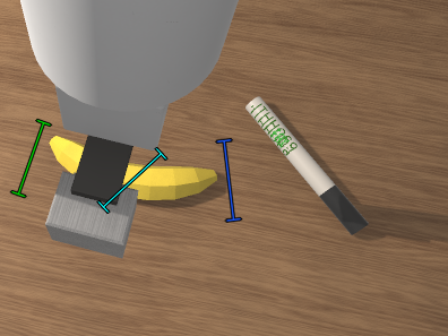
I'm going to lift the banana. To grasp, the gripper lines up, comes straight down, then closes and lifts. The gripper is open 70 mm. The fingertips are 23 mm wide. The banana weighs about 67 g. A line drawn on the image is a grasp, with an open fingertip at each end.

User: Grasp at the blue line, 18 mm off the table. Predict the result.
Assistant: The fingers miss it, and close on air.
